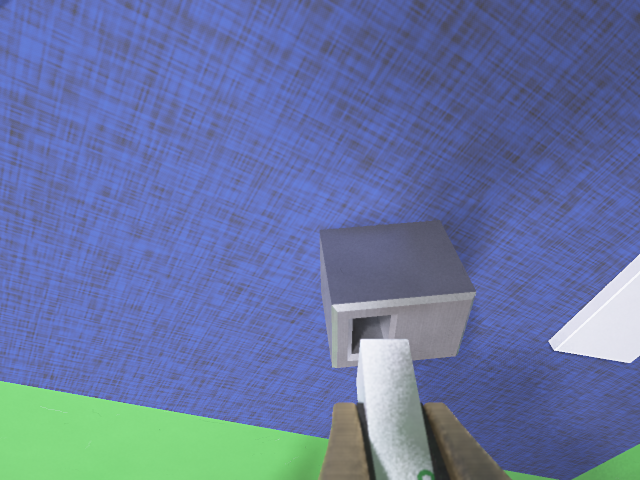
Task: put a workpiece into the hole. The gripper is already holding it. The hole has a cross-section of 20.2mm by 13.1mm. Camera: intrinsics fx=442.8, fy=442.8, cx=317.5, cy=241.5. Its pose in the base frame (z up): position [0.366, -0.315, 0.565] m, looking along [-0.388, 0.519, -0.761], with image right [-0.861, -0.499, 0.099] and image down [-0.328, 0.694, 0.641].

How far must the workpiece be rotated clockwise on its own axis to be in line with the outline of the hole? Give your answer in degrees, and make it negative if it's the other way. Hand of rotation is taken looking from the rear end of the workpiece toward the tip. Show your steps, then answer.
Across its tip, its midline runs from (358, 360) to (403, 360)
Matched to the hole, that would run from (358, 360) to (403, 359)
So it's rolled about 1° clockwise
Answer: -1

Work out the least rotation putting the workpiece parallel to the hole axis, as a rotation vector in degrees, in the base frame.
[3, -5, 0]

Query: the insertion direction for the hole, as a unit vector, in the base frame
[0.00, 0.00, -1.00]

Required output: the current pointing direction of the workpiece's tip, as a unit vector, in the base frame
[-0.08, -0.06, -1.00]

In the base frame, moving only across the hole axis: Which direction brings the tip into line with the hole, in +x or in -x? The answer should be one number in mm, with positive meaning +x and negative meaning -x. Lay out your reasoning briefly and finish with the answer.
Move right ≈ -1.2 mm, along [-0.73, -0.68, 0.00]
Move away from the camera ≈ 21.1 mm, along [-0.68, 0.73, 0.00]
x: -1.2 × -0.73 + 21.1 × -0.68 = -13.5 mm
Answer: -13.5

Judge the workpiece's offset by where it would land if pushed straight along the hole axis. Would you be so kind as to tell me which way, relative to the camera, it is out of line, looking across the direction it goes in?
Toward the camera

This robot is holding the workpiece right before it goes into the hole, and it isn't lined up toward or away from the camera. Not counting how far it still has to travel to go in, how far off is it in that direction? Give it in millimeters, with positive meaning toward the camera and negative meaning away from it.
+21.1 mm

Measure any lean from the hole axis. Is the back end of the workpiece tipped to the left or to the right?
left

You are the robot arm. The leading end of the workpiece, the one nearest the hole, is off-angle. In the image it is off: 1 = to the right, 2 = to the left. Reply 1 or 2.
1

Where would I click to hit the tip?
(380, 360)

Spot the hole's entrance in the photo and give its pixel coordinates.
(371, 338)

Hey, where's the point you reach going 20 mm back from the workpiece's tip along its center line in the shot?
(389, 430)

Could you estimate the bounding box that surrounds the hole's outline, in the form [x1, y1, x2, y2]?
[352, 318, 392, 358]

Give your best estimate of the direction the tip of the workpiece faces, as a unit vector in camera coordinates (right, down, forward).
[0.00, -0.65, 0.76]

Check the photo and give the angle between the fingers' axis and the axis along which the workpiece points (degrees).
25°

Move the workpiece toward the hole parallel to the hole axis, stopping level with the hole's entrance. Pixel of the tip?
(365, 298)

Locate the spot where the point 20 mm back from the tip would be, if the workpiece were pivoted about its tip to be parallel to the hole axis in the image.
(397, 430)
